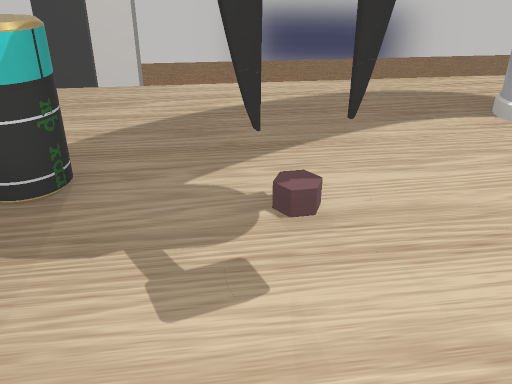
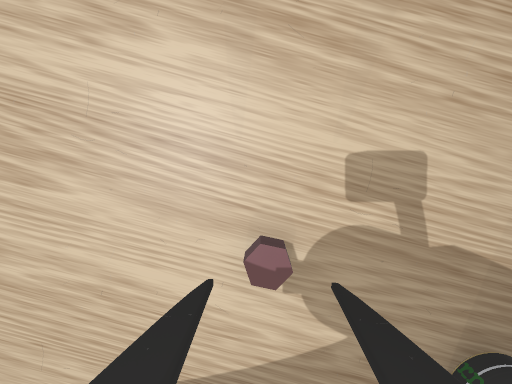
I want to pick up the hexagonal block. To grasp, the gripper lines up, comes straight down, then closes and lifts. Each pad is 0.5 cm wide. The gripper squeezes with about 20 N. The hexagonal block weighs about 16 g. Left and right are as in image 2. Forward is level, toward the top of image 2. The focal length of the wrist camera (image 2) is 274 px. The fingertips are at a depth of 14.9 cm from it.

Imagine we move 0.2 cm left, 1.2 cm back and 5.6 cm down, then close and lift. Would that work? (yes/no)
yes

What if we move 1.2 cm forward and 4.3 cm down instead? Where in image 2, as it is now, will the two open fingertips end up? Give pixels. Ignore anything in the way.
(224, 237) and (316, 239)

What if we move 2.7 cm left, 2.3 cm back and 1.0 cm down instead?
(172, 311) and (279, 314)

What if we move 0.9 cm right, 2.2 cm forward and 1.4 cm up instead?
(227, 253) and (360, 256)

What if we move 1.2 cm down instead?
(217, 272) and (326, 275)

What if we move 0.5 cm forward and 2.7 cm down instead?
(221, 255) and (320, 258)

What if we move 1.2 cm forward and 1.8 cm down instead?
(218, 250) and (324, 253)

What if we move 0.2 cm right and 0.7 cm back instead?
(216, 295) and (333, 298)
